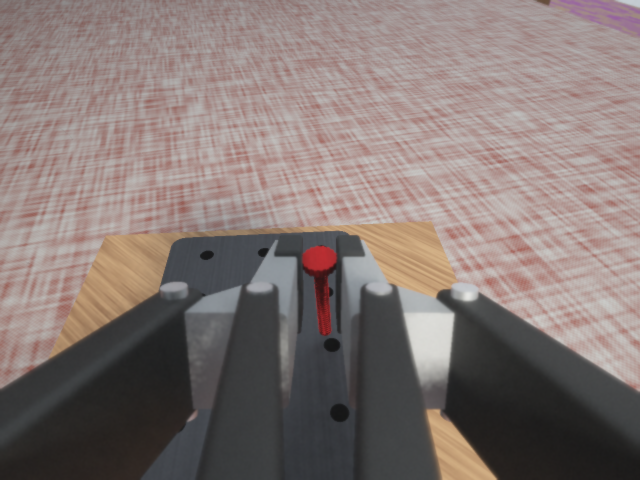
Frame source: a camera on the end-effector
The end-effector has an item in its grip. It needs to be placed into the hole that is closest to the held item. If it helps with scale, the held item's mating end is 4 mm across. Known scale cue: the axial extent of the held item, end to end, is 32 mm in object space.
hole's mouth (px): x=332, y=344
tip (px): x=325, y=331
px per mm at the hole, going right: 3.2
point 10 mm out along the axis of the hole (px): x=332, y=325
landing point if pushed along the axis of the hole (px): x=325, y=337
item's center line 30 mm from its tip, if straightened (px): x=326, y=262
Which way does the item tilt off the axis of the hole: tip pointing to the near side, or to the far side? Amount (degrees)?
0°
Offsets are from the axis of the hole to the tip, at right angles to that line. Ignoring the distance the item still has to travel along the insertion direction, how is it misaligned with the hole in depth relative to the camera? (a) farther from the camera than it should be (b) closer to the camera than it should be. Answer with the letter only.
a
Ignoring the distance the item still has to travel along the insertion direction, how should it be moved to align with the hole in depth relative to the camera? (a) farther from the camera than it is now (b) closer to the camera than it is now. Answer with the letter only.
b
